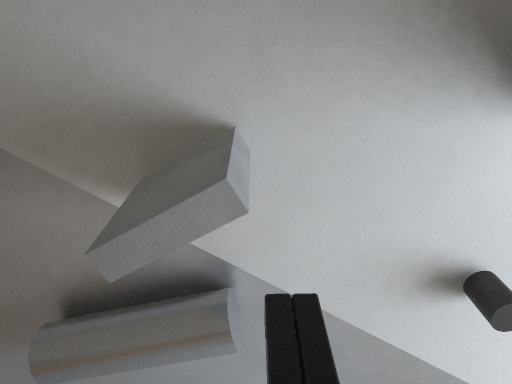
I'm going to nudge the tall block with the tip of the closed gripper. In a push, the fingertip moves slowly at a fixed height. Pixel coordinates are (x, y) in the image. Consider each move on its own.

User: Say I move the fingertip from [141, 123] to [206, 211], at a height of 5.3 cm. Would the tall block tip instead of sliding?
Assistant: Yes

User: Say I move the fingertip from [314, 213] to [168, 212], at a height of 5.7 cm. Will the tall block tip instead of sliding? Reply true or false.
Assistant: true

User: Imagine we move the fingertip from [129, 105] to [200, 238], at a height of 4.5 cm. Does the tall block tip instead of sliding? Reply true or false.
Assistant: true

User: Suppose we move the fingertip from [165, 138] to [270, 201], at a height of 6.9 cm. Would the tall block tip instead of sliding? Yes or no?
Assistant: Yes
